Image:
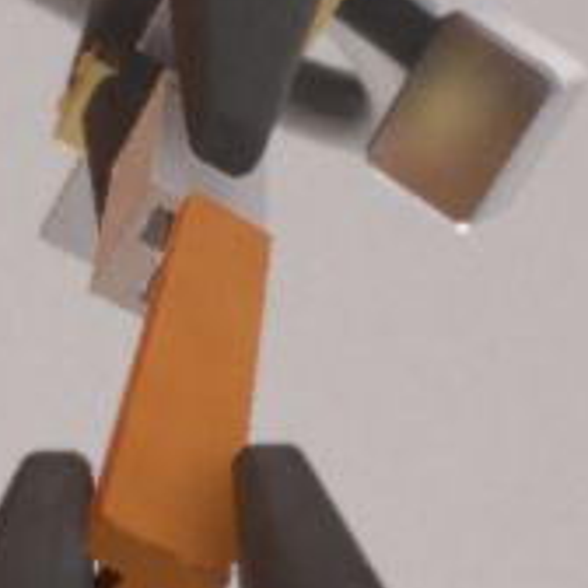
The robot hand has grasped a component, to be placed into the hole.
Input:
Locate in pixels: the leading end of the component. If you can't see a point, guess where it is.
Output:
[208, 250]
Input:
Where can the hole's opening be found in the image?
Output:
[176, 270]
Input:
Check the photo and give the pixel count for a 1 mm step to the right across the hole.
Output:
7.6
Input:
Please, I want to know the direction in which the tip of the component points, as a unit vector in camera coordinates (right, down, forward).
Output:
[0.14, -0.52, 0.84]
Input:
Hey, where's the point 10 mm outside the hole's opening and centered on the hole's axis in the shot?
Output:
[173, 302]
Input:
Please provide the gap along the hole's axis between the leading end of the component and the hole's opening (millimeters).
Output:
8
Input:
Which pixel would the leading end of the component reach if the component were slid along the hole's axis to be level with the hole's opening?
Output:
[209, 225]
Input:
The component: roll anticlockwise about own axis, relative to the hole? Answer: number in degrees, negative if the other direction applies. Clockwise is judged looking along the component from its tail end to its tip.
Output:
-1
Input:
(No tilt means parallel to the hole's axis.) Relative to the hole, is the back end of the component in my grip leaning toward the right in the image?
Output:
No
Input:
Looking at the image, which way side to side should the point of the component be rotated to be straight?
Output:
Left
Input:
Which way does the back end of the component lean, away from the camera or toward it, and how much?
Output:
Toward the camera, 4 degrees.
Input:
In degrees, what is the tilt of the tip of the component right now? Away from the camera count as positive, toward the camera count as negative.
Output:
+4°
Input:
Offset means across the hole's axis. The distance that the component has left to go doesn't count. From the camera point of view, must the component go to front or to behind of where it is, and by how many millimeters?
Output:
To behind, 6 mm
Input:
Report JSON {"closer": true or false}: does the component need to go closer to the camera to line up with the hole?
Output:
{"closer": false}
